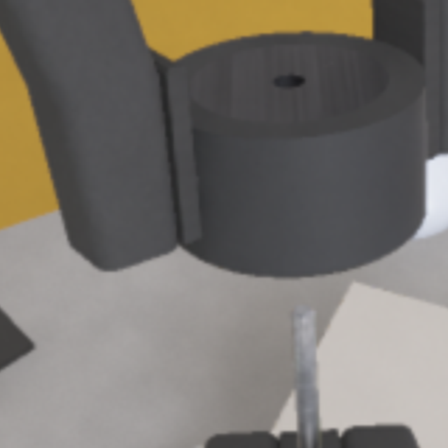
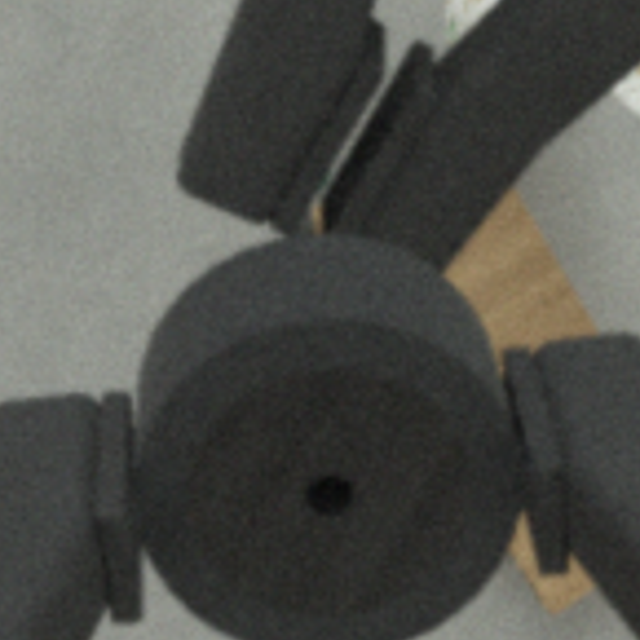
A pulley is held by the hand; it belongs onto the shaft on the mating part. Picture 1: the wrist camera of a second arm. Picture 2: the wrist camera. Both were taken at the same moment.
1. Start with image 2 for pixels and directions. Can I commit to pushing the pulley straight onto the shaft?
Yes. It's lined up and straight, so guide it straight on.
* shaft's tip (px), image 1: (302, 308)
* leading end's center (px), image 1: (296, 217)
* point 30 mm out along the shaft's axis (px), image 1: (288, 79)
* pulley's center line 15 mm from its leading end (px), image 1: (290, 98)
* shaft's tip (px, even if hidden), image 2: (311, 330)
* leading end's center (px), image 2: (318, 395)
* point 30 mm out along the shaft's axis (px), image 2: (330, 497)
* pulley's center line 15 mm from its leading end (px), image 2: (328, 482)
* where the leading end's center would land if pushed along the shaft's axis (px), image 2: (311, 330)
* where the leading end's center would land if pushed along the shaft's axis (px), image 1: (302, 308)
